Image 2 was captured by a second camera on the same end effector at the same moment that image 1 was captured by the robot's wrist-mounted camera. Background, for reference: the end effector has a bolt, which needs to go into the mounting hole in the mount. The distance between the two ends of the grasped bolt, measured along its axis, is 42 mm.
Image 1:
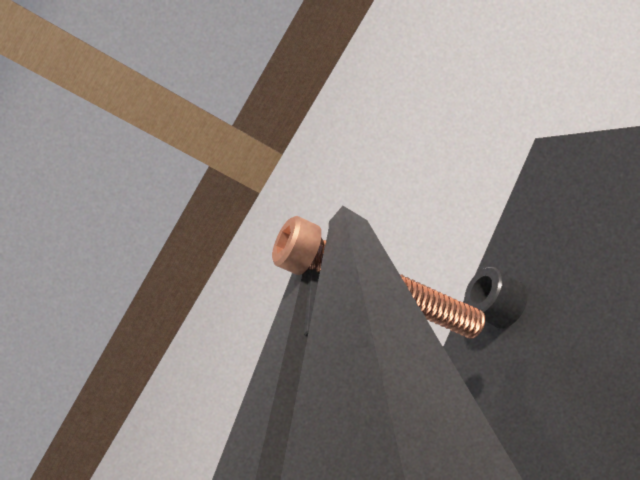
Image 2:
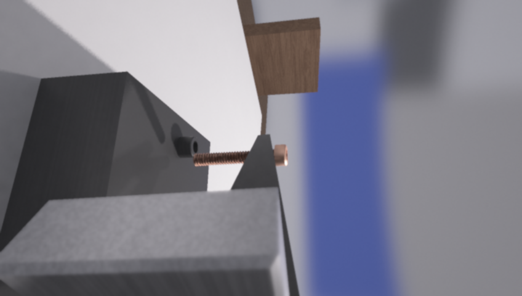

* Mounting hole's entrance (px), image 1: (481, 289)
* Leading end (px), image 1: (475, 324)
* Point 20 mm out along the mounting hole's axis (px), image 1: (406, 248)
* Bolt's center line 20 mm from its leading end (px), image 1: (390, 286)
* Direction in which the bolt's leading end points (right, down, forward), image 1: [0.85, 0.39, 0.35]
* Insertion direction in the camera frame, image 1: [0.83, 0.43, 0.36]
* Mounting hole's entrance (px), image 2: (195, 147)
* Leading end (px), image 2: (195, 159)
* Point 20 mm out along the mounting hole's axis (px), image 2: (234, 145)
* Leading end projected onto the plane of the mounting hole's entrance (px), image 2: (187, 160)
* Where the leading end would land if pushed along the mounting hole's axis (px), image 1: (490, 332)
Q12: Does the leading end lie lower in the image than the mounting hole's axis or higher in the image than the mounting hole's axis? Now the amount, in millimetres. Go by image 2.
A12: 6.2 mm lower
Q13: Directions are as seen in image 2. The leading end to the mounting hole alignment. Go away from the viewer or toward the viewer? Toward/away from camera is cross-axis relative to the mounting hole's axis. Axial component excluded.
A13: Away
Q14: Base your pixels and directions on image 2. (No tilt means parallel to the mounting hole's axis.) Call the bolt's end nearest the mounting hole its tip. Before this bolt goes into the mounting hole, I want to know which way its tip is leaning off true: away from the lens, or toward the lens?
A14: Away from the lens
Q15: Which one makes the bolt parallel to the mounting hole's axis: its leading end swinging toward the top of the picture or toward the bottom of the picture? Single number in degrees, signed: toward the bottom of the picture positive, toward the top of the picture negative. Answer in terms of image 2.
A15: -2
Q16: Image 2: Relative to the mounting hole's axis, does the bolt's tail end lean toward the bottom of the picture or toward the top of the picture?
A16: Up
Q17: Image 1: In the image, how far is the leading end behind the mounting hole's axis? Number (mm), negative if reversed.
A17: -9.6
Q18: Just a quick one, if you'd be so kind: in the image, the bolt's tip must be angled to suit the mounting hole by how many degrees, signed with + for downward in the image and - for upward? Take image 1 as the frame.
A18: +3°
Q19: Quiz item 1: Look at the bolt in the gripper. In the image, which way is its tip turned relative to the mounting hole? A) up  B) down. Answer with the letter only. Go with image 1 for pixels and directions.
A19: A
